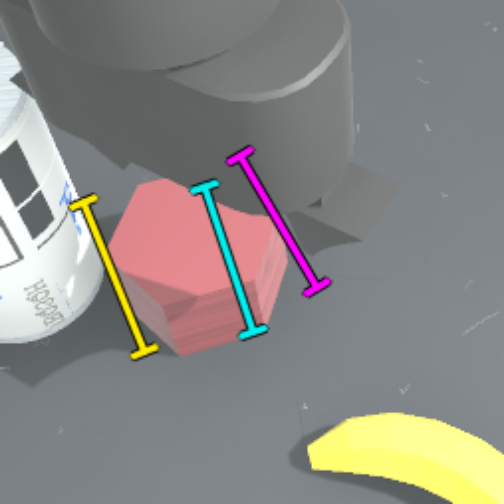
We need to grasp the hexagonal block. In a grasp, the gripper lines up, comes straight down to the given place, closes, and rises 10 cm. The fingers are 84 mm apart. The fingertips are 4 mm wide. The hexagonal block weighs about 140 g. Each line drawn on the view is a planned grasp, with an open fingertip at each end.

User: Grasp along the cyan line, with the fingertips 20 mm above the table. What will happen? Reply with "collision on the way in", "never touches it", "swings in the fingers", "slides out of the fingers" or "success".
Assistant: success
